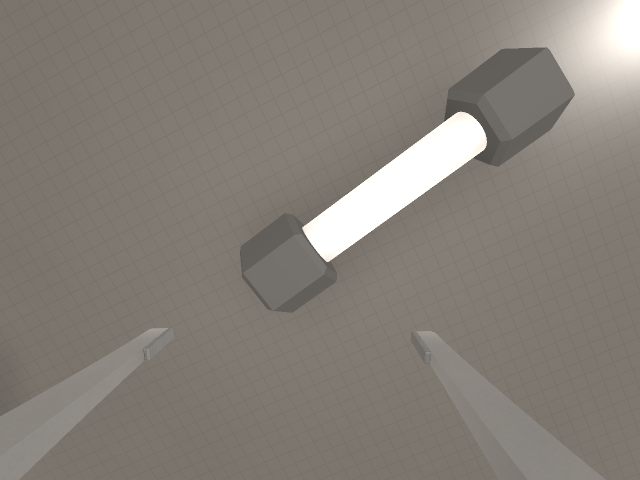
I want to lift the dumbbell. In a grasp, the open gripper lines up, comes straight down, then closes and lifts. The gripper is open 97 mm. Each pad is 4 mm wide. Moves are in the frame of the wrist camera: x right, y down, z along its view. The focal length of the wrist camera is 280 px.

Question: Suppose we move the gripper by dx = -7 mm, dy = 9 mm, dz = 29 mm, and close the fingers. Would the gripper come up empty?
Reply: Yes

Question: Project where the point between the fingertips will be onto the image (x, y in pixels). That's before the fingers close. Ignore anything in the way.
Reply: (283, 332)

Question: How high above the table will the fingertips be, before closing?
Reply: 40 mm
